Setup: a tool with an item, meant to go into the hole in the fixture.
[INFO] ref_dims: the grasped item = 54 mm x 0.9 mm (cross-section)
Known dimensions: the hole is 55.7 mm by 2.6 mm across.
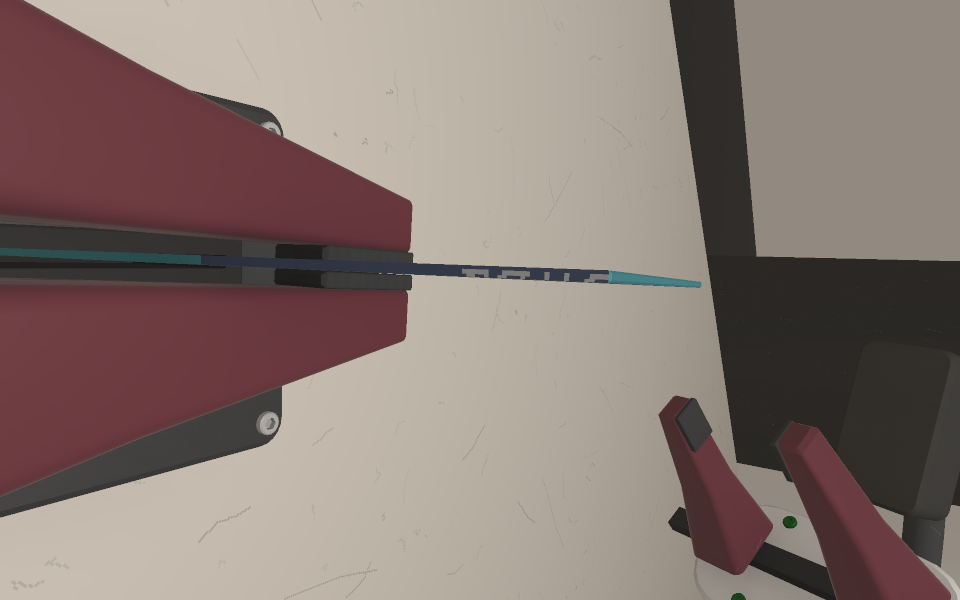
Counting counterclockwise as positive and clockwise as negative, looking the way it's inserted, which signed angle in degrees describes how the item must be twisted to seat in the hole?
2°
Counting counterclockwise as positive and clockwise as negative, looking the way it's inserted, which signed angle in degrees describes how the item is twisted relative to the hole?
-2°
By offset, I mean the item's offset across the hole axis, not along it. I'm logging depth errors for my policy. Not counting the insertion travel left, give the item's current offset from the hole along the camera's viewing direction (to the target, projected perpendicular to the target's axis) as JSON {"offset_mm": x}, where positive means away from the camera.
{"offset_mm": 9}
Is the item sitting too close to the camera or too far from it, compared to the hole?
Too far
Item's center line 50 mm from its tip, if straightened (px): [358, 270]
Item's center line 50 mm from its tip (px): [392, 270]
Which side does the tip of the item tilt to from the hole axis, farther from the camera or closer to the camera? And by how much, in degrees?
Closer, 8°
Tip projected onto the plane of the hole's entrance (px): [129, 258]
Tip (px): [141, 259]
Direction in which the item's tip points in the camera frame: [-0.90, -0.06, 0.44]
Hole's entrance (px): [72, 260]
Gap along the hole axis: 4 mm
